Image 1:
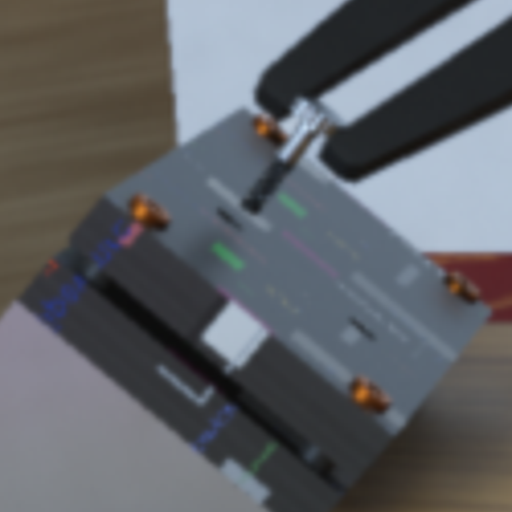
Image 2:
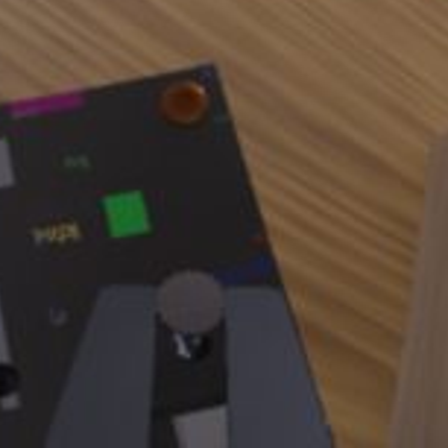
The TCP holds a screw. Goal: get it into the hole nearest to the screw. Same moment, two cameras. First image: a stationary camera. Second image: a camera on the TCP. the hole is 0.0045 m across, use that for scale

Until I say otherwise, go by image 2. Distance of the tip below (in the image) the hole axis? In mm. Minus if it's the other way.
+0.7

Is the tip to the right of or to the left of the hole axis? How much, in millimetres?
0.9 mm left

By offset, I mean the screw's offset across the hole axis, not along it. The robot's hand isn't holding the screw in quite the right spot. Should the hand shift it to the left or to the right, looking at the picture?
It should shift it to the right.

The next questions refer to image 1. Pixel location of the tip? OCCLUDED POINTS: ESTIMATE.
[247, 209]

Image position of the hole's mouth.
[229, 219]

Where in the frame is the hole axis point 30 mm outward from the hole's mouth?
[376, 42]

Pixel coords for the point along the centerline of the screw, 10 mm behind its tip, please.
[293, 149]

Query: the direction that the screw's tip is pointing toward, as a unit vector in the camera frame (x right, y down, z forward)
[-0.55, 0.76, 0.34]

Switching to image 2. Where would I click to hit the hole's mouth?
[192, 343]

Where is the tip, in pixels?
[185, 345]

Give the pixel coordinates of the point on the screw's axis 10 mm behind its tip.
[188, 320]

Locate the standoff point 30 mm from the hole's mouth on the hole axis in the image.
[194, 271]

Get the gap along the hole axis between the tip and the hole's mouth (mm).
2.4

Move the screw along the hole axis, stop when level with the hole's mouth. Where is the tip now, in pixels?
[185, 349]

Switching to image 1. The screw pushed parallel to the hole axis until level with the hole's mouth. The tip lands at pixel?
[236, 223]

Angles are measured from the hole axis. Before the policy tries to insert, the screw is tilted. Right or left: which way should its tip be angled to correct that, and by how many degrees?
Left, 3 degrees

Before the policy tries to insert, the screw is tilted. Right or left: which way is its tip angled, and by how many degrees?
Right, 3 degrees
